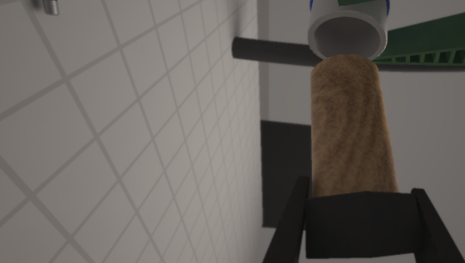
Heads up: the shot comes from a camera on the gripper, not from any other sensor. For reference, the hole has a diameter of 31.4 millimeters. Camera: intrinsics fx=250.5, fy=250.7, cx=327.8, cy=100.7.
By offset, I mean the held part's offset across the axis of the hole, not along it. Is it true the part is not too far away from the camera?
No
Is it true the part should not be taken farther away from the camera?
Yes
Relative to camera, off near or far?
Far
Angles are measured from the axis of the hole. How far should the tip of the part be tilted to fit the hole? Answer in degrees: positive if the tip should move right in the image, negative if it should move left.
+8°
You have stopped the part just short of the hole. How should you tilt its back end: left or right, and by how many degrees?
Left, 8°
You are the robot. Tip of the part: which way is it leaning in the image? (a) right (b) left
b
